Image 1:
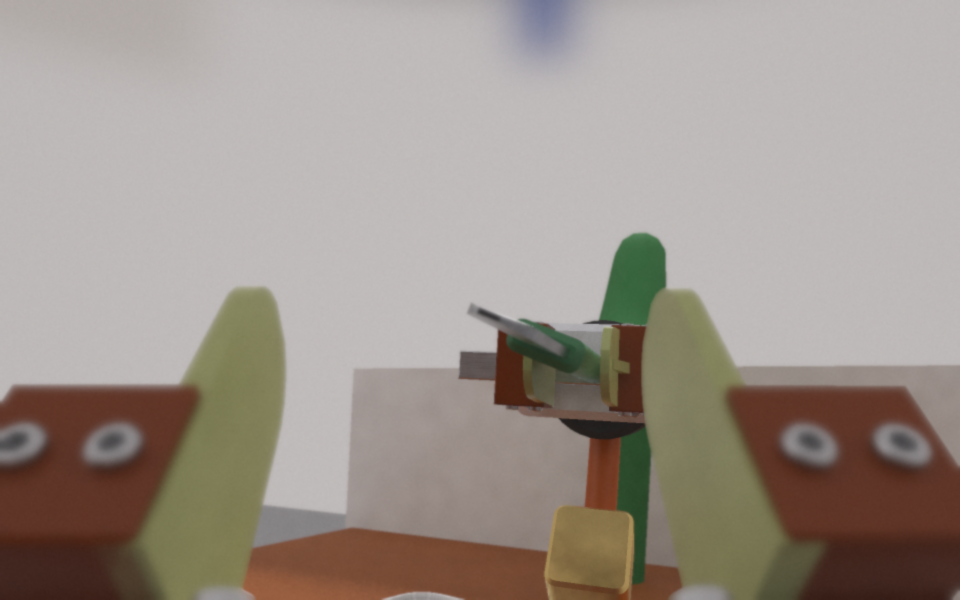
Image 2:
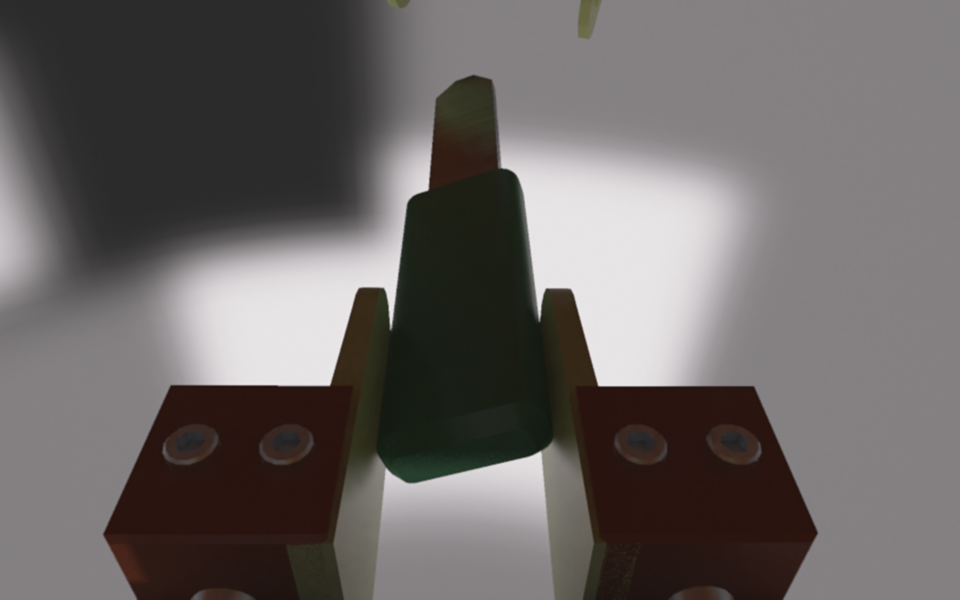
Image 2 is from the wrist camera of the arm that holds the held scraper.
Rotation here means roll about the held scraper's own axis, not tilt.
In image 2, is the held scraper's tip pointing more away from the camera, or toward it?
Away
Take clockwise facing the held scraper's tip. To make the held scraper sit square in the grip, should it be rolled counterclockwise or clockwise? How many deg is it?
19.9° counterclockwise
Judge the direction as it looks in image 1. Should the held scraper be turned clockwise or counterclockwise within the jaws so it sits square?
Counterclockwise
